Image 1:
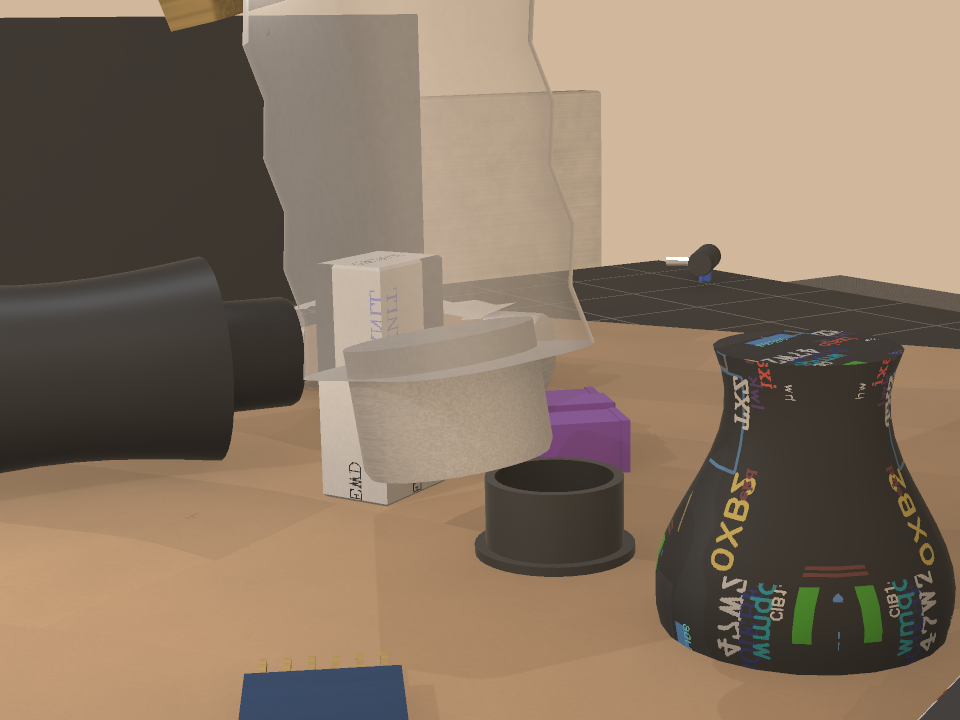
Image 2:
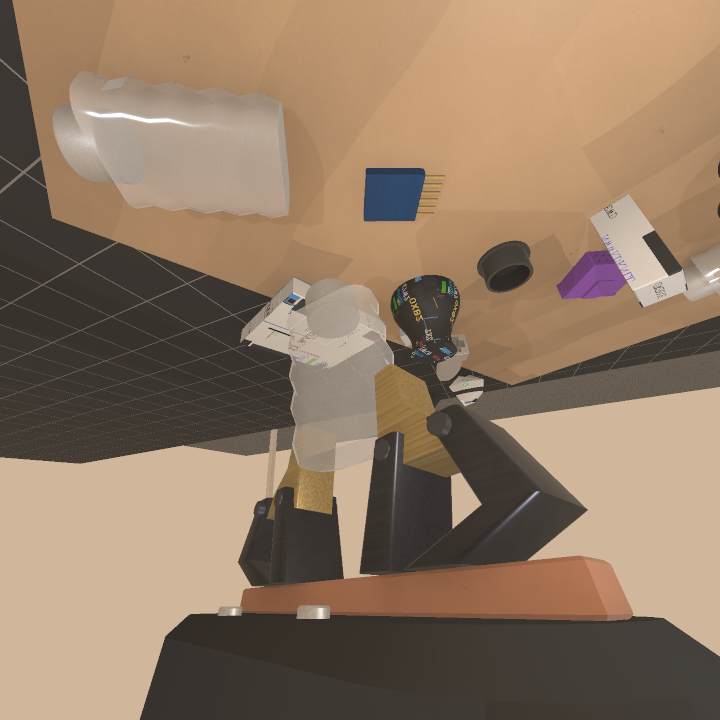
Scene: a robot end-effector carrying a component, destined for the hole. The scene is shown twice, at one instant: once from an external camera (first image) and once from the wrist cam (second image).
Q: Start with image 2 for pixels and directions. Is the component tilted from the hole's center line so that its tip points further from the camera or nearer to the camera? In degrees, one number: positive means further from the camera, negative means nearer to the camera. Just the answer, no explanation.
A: 5
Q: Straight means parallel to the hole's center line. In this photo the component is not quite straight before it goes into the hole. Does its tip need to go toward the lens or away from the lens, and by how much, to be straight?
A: Toward the lens, 5°
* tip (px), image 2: (329, 297)
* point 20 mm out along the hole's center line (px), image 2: (519, 306)
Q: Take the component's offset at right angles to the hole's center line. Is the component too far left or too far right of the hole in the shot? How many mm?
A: Left, 84.4 mm
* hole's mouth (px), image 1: (554, 475)
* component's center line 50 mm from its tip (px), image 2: (347, 400)
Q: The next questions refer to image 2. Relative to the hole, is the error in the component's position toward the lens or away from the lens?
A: Toward the lens
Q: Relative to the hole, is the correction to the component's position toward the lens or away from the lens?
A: Away from the lens
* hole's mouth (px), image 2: (509, 278)
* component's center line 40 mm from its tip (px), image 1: (397, 99)
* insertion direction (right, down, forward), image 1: [0.02, 0.98, 0.20]
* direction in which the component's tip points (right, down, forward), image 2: [-0.17, -0.81, 0.56]
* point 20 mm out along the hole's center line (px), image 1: (553, 365)
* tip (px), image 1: (460, 461)
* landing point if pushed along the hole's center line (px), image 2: (329, 245)
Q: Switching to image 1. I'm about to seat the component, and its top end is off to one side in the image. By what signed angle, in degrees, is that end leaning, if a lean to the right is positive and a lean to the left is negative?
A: -9°
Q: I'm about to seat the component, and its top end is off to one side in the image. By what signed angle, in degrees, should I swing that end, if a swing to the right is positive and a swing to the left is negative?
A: 9°
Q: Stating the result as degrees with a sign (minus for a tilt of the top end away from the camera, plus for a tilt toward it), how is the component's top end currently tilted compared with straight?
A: -6°
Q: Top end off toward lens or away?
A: away
